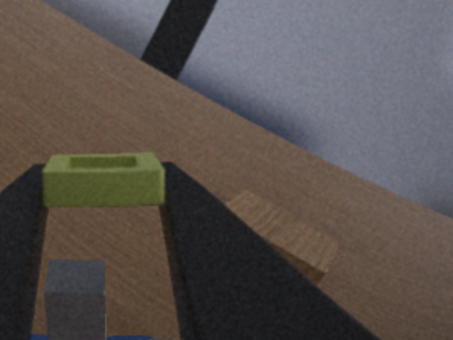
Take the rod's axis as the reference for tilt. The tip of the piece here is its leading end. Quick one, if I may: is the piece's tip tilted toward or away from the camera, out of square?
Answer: Toward
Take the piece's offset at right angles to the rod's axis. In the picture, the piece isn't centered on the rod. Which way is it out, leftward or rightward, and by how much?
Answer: Rightward, 7.0 mm
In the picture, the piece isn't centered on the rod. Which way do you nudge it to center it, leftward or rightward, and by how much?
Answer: Leftward, 7.0 mm
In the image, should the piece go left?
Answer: Yes
